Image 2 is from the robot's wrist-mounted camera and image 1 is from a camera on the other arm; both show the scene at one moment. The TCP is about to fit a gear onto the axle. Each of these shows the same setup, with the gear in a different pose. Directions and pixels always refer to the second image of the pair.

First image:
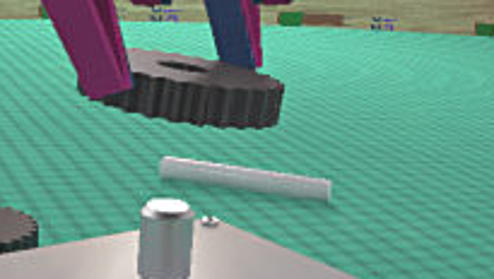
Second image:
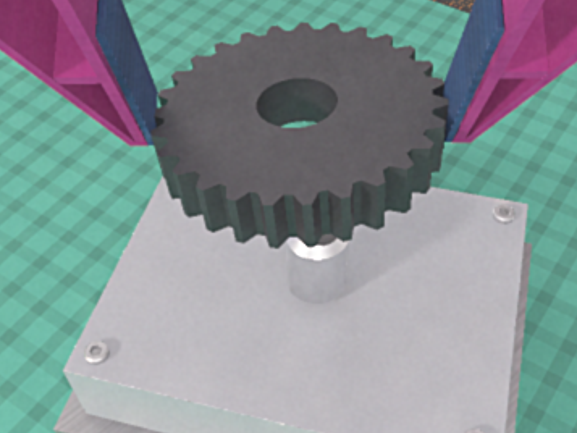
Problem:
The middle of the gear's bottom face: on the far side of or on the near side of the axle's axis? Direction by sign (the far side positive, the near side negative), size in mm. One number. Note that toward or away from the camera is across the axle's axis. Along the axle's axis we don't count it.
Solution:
-1.8
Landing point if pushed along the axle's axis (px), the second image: (301, 235)

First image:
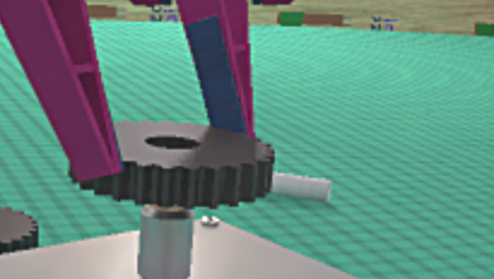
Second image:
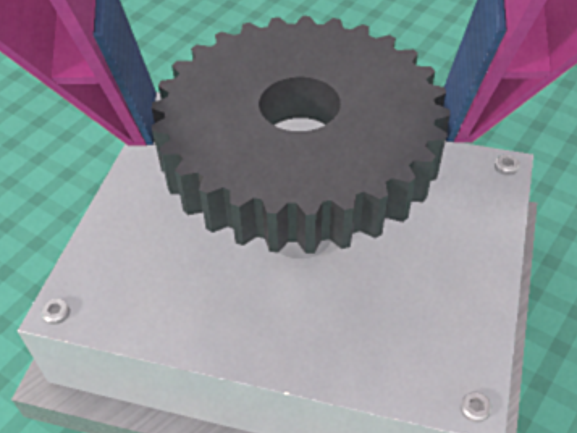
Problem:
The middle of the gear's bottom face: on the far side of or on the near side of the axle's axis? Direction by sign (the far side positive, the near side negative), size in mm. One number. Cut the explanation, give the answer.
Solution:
0.0
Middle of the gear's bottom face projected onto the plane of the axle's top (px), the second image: (300, 171)

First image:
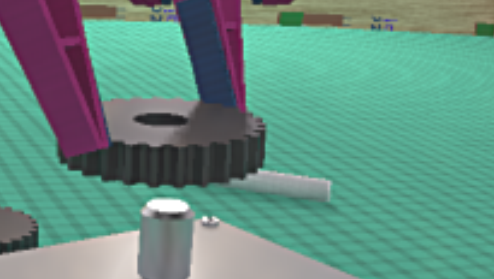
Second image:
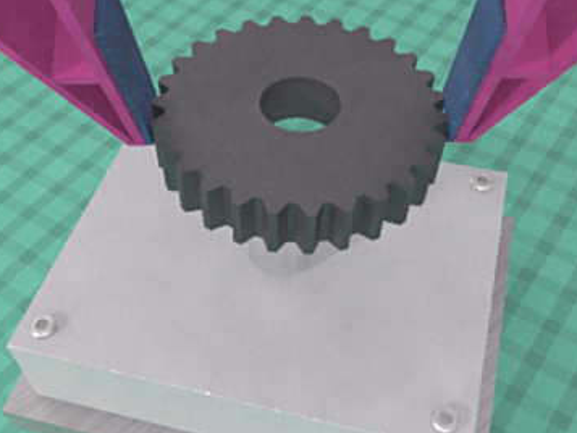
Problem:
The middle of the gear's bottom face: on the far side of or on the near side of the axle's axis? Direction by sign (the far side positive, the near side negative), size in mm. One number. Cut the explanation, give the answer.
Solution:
-0.5
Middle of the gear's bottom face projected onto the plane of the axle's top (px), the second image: (298, 193)

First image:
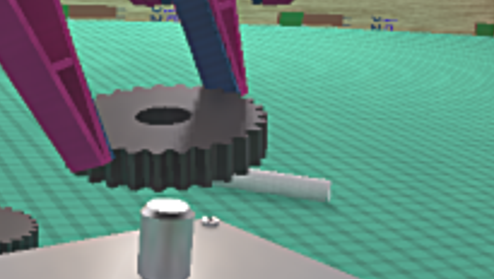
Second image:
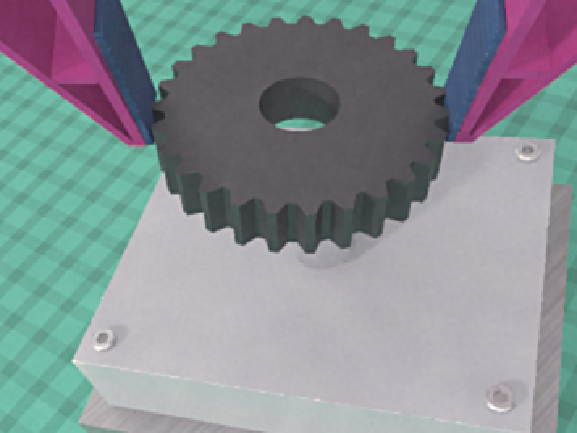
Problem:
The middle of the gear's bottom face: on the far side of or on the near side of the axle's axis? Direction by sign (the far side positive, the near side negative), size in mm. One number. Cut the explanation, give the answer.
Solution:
-2.0
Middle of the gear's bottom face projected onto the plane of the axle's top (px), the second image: (311, 194)
